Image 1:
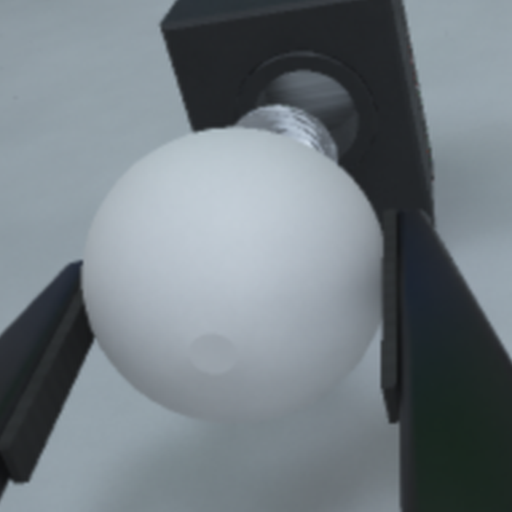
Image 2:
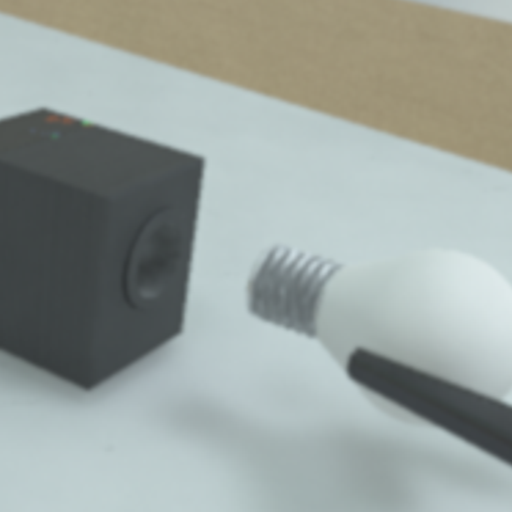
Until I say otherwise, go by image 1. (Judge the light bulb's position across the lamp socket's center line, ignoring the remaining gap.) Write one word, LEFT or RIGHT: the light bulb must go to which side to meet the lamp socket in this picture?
RIGHT
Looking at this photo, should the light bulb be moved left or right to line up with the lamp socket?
It should be moved right.
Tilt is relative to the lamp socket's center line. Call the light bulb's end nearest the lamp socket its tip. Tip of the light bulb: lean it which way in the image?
Left
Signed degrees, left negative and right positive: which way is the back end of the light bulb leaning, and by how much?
-2.3°
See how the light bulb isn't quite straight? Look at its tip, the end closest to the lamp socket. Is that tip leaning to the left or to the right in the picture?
Right
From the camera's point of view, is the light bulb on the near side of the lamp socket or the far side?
The near side.
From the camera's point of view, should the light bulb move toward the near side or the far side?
Toward the far side.
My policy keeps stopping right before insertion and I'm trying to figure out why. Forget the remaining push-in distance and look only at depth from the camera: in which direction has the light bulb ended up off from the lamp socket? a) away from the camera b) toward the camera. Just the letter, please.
b
